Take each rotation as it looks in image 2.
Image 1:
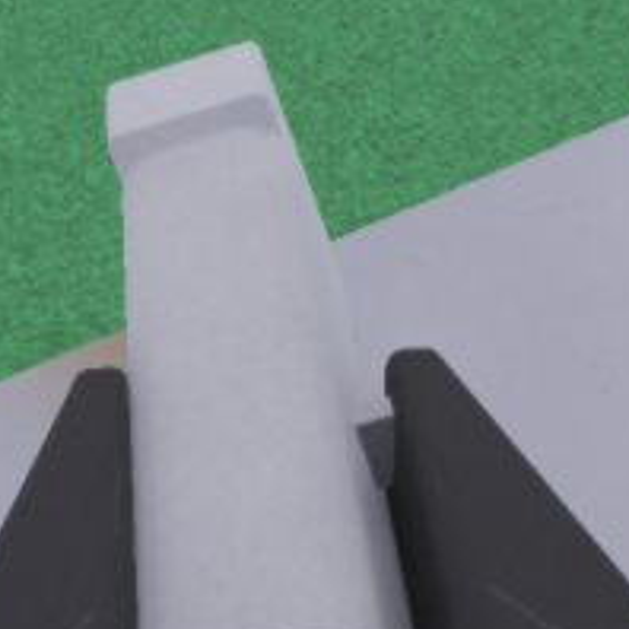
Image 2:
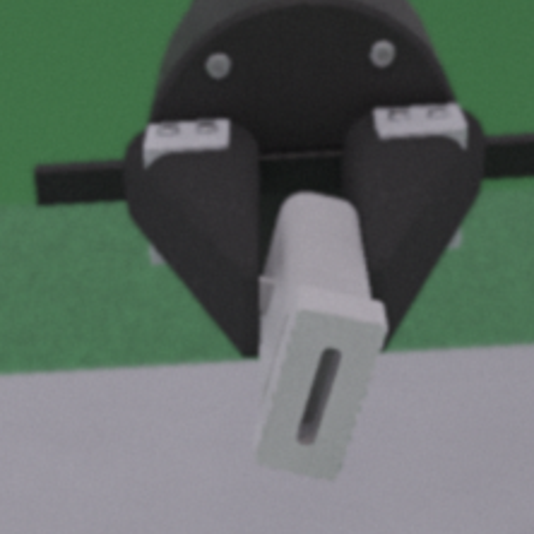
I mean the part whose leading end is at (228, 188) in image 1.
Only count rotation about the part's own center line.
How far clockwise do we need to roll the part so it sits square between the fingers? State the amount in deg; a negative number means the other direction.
-16
